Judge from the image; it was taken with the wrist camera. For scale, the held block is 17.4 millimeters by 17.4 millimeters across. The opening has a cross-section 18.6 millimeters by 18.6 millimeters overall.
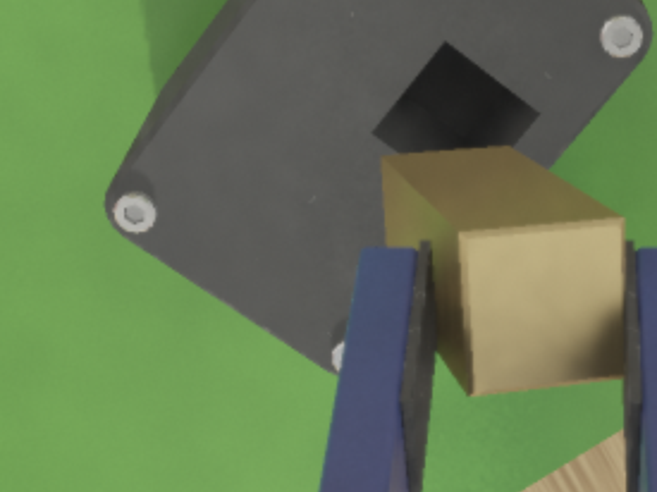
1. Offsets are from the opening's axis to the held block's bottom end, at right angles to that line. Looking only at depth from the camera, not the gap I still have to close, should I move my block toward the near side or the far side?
Toward the near side.
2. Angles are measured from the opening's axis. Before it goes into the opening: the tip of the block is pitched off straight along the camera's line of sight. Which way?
Away from the lens
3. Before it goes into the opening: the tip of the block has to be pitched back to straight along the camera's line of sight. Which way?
Toward the lens
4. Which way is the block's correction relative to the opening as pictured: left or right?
Right
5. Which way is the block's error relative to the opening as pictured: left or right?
Left
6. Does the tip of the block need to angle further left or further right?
Further right
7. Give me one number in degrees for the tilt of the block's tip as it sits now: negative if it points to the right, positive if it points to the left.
+11°
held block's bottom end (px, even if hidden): (448, 213)
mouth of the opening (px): (456, 123)
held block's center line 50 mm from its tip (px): (538, 300)
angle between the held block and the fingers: 29°
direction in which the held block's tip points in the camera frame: [-0.27, -0.24, 0.93]
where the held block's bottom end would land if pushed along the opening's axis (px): (446, 133)
